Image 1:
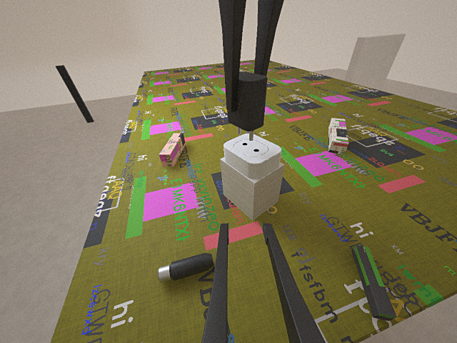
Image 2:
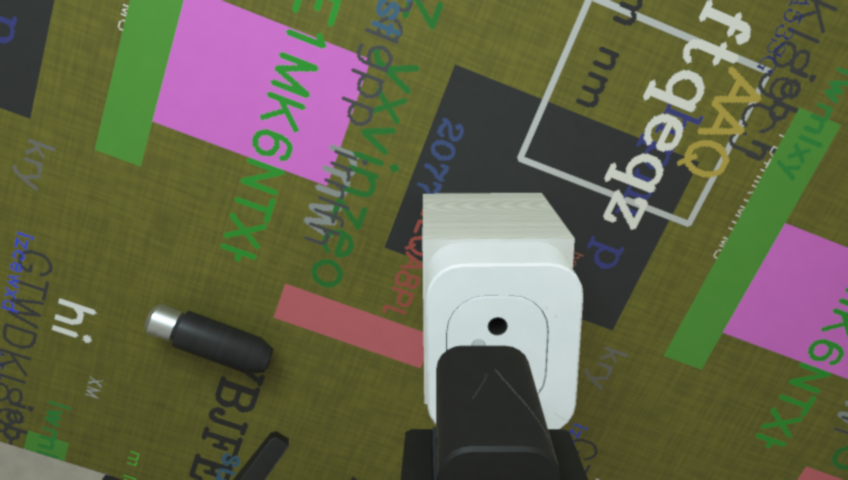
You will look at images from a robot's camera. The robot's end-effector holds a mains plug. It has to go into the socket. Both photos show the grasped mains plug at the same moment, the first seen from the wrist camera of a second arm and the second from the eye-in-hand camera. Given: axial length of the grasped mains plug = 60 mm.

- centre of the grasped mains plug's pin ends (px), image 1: (245, 136)
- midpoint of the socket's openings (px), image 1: (250, 147)
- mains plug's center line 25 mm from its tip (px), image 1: (245, 114)
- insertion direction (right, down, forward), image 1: [0.05, 0.78, 0.62]
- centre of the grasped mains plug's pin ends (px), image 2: (477, 374)
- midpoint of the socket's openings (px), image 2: (496, 354)
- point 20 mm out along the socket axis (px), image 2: (504, 386)
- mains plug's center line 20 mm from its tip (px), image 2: (482, 413)
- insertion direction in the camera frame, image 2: [0.00, -0.30, 0.95]
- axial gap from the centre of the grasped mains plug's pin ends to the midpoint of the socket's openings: 15.3 mm
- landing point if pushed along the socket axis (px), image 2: (473, 350)
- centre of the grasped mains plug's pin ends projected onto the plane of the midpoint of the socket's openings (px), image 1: (244, 149)
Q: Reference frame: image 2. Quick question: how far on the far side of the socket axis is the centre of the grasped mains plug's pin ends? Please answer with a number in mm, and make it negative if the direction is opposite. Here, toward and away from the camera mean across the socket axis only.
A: -2.8
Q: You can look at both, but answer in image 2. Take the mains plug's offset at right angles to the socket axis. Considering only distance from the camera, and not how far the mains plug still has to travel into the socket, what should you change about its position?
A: Move it farther from the camera
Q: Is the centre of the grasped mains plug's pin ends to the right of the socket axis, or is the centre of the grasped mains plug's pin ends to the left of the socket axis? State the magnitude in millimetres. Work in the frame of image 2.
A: left, 6.9 mm
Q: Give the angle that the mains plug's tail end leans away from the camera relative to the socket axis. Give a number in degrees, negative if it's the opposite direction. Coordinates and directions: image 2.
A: +1
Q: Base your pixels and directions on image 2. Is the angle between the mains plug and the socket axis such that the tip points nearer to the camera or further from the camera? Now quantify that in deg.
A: nearer, 1°
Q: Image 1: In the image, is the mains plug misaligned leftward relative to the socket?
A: Yes
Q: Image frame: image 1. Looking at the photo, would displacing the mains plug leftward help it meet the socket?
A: No
